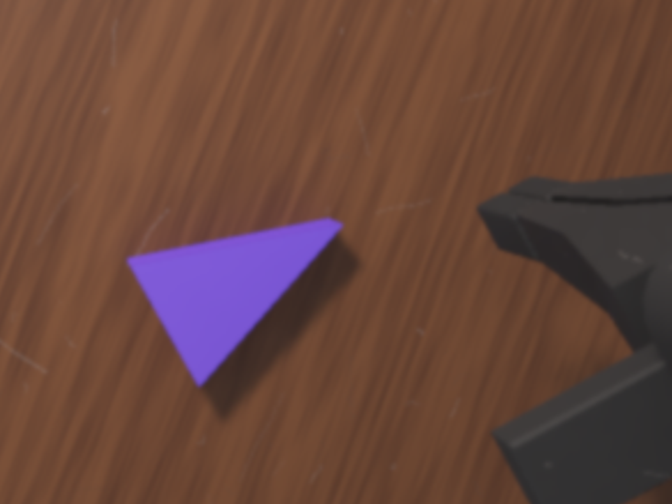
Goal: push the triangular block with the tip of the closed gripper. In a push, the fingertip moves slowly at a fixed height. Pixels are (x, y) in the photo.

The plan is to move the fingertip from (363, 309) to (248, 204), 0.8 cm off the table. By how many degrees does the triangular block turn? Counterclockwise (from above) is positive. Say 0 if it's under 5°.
50
